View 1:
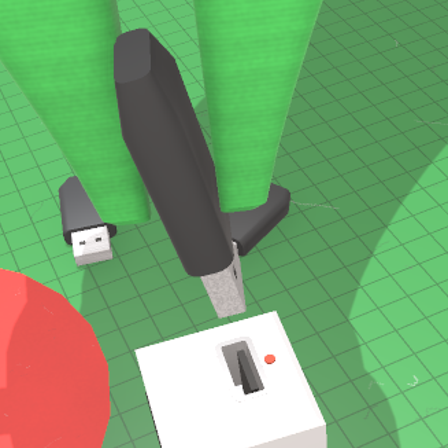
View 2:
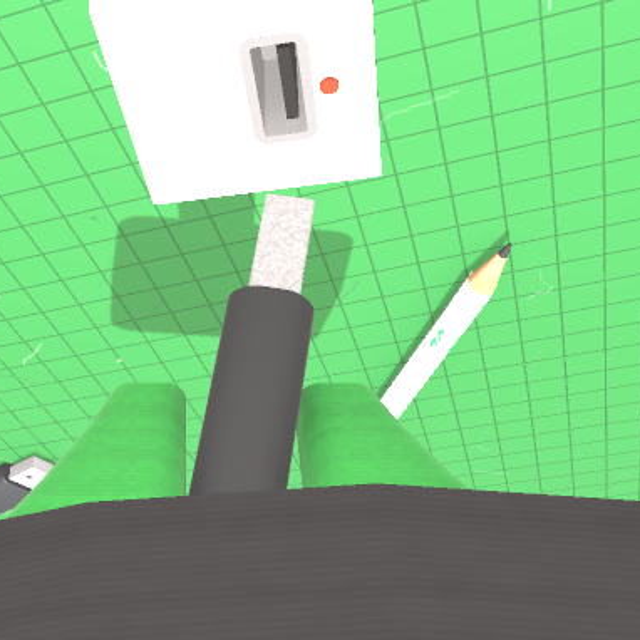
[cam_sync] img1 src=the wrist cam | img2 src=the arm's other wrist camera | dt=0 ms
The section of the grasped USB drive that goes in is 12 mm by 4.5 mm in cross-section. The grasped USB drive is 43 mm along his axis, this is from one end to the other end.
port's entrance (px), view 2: (279, 91)
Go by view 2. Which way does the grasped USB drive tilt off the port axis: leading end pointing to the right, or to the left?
right
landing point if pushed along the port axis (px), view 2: (279, 90)
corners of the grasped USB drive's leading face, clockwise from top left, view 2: (266, 191), (315, 198), (303, 277), (259, 270)
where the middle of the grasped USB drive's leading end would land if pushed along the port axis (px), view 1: (242, 367)
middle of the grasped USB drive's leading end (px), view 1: (229, 288)
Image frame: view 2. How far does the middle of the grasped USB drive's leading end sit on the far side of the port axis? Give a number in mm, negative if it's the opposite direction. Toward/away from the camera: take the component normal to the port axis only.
-0.1
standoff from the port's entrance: 19.6 mm
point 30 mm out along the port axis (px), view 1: (221, 239)
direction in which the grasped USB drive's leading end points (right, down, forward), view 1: [0.23, 0.57, 0.78]
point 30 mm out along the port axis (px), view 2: (289, 325)
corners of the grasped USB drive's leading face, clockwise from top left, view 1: (213, 265), (239, 258), (246, 312), (219, 319)
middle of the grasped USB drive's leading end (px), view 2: (285, 236)
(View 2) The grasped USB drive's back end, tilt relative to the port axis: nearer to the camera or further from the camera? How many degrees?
1 degree further
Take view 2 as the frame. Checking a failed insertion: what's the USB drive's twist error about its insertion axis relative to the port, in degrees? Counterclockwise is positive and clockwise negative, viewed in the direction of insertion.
-11°
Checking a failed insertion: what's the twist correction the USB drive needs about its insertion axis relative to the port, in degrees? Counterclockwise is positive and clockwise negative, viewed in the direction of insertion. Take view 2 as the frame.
11°
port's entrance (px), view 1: (242, 367)
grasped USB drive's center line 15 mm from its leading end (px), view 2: (262, 368)
